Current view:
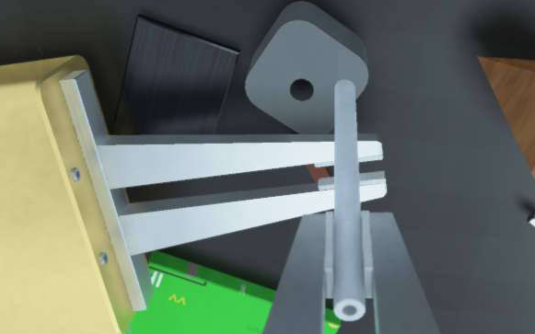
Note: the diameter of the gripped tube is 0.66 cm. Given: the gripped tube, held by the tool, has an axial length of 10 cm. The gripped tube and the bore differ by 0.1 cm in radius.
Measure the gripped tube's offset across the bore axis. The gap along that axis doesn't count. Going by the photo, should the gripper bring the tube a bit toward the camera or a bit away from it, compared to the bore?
A bit away from the camera, 11.9 mm.
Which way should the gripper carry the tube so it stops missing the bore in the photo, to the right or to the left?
It should carry it to the left.
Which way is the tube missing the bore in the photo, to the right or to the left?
It's missing it to the right.
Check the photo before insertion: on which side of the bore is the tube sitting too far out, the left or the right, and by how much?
The right, 14.7 mm
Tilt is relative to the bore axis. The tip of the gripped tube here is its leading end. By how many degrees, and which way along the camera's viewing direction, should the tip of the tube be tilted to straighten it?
5° away from the camera
